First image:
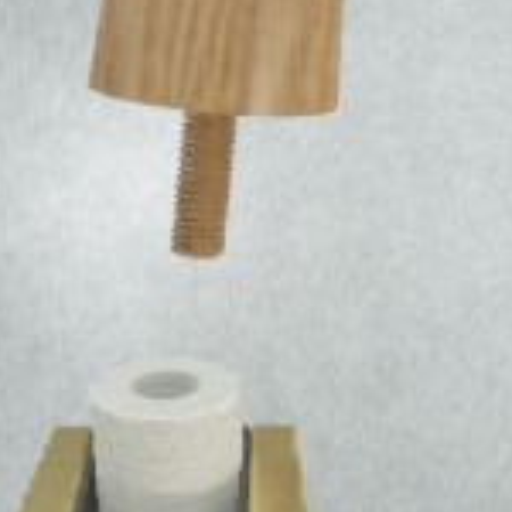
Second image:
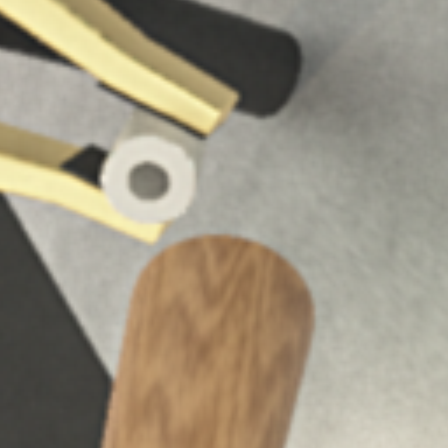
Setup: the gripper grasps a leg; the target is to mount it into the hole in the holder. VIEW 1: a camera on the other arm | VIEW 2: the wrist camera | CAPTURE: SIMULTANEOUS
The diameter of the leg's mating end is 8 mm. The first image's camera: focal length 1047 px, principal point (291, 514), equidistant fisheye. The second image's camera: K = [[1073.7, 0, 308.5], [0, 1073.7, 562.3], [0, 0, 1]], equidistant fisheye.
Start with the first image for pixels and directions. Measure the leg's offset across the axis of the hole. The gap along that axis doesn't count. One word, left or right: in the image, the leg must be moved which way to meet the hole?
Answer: left

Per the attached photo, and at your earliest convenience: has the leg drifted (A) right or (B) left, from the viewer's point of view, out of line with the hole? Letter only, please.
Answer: A

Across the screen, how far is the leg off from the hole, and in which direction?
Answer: 4.6 mm to the right

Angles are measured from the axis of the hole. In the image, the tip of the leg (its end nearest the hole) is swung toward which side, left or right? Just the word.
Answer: left

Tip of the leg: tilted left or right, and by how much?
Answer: Left by 5.9°

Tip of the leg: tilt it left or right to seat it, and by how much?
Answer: Right by 5.9°

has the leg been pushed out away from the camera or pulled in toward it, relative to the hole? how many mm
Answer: pushed out away from the camera, 21.3 mm

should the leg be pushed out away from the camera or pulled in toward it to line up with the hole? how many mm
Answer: pulled in toward the camera, 21.3 mm

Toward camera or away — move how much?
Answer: 21.3 mm toward the camera.
